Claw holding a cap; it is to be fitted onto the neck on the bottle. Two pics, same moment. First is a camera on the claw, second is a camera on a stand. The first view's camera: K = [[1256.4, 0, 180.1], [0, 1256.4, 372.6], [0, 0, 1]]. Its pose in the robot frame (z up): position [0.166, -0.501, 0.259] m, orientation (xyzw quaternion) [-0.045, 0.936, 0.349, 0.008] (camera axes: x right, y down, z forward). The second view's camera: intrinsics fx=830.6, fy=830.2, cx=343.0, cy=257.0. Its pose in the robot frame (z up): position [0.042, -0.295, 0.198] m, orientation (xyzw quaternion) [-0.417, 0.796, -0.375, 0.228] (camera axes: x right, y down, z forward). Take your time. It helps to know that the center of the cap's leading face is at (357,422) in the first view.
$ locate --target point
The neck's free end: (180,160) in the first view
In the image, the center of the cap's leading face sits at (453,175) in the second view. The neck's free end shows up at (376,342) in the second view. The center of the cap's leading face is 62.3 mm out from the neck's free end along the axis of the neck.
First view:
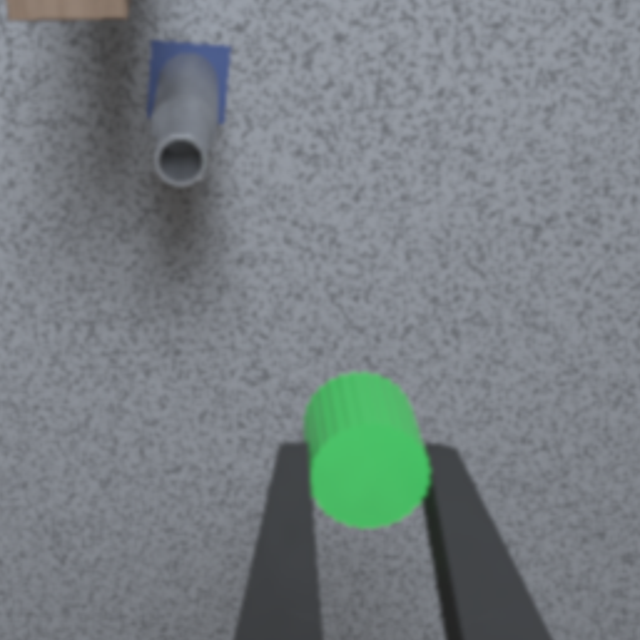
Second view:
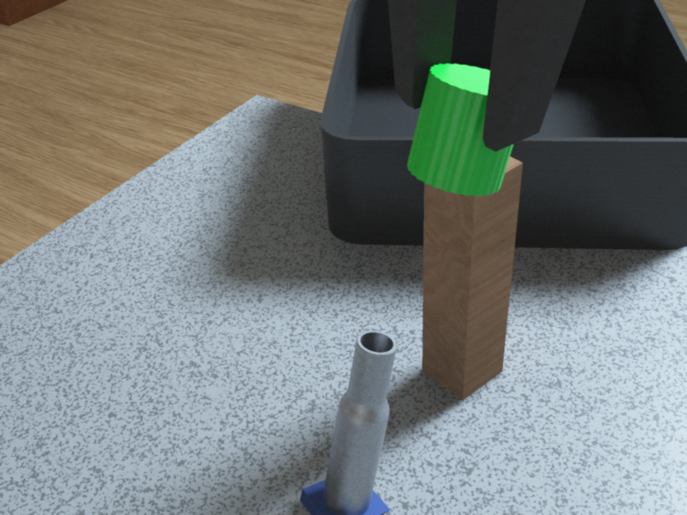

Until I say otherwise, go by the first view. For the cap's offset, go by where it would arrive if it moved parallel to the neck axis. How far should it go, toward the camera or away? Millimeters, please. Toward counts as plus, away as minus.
+22.0 mm
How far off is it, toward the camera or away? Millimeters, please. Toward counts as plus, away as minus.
-22.0 mm
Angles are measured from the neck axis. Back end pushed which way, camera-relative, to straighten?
Away from the camera.
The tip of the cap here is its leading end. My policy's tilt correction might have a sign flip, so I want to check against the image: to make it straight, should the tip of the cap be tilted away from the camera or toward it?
The tip should be tilted toward the camera.
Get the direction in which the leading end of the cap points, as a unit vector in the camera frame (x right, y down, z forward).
[0.03, -0.41, 0.91]
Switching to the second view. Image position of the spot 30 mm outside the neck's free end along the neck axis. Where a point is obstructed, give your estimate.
(397,237)
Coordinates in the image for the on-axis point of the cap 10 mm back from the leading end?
(468,120)
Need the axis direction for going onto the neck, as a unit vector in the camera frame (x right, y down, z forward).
[-0.13, 0.85, 0.51]
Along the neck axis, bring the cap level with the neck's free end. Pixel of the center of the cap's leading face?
(394,441)
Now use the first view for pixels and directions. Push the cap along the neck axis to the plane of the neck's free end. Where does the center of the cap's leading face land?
(327,259)
